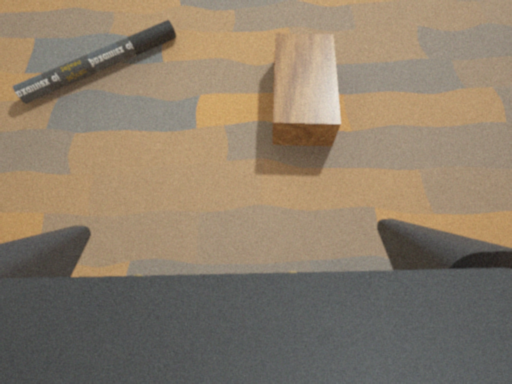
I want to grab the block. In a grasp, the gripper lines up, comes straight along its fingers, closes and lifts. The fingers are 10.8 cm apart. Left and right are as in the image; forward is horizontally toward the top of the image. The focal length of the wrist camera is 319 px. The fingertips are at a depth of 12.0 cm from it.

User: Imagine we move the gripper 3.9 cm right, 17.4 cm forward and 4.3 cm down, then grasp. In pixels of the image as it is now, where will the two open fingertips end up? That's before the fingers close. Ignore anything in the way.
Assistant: [224, 17] and [374, 13]

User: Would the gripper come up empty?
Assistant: Yes
